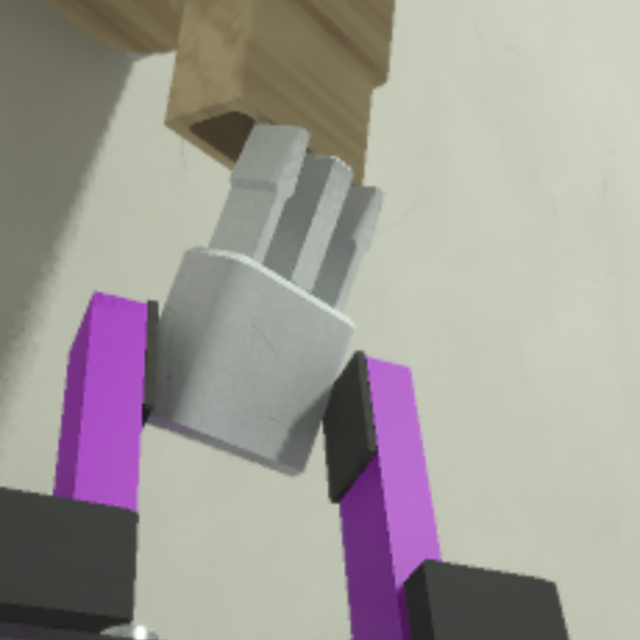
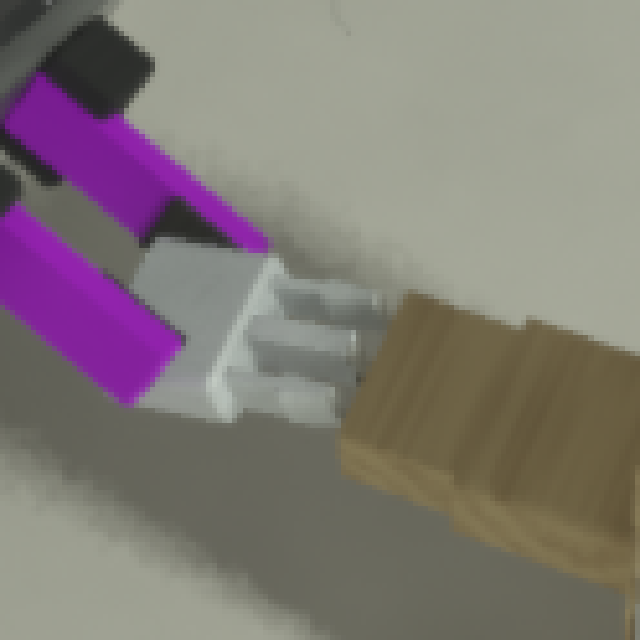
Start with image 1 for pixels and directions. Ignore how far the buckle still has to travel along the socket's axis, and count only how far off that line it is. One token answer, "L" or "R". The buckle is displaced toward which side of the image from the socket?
R
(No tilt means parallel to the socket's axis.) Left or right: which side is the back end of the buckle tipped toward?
Left
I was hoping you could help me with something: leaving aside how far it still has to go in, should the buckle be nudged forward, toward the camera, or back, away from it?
back
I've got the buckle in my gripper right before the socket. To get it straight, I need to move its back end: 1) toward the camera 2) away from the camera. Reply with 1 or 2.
1
